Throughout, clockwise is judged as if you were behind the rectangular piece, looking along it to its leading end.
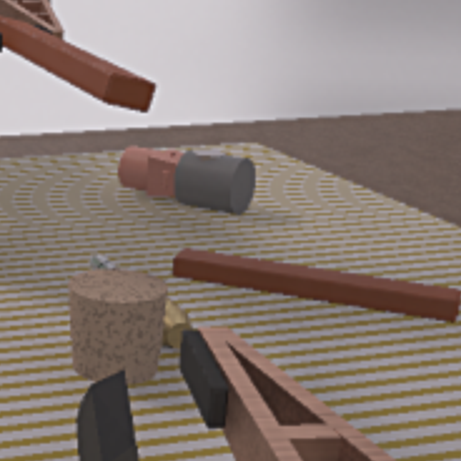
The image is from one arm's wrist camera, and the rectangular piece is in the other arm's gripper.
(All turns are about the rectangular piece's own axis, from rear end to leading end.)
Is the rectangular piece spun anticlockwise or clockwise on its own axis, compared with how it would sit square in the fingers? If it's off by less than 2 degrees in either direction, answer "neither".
Anticlockwise
